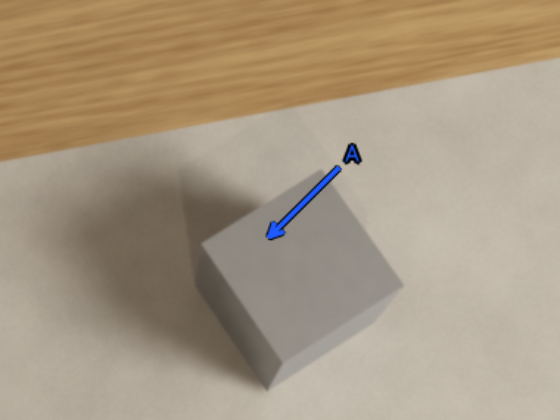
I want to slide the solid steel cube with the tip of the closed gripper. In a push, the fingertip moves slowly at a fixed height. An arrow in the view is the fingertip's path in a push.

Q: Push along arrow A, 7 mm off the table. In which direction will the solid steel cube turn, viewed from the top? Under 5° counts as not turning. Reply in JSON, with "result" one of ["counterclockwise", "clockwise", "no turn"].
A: {"result": "counterclockwise"}
